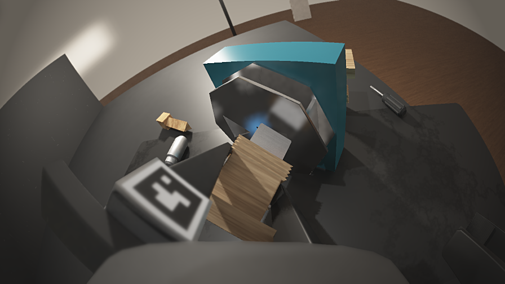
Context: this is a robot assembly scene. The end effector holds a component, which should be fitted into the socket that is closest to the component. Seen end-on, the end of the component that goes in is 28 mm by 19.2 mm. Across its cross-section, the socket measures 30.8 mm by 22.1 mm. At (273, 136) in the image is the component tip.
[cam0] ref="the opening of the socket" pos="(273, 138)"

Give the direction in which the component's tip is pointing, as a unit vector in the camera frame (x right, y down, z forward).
[0.47, -0.75, 0.46]
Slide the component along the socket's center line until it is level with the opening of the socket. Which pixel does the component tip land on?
(276, 130)
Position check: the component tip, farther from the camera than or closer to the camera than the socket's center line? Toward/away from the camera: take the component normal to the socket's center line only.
closer
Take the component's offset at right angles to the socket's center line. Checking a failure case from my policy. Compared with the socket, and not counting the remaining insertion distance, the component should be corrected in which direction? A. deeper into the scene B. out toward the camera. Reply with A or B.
A
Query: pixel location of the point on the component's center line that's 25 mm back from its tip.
(259, 161)
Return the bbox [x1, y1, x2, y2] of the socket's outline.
[256, 126, 290, 150]
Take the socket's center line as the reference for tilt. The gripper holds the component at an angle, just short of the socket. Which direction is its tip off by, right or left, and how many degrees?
Left, 3 degrees
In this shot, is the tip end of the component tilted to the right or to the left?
It's tilted to the left.
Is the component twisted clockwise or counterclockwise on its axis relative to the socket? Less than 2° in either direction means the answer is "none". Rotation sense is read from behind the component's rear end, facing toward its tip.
clockwise
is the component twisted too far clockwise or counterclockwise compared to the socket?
clockwise
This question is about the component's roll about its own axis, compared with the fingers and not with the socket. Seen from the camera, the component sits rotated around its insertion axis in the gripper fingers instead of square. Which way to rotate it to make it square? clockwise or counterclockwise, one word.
clockwise
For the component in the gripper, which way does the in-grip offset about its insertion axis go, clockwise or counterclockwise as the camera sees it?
counterclockwise
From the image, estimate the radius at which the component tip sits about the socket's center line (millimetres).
13.5
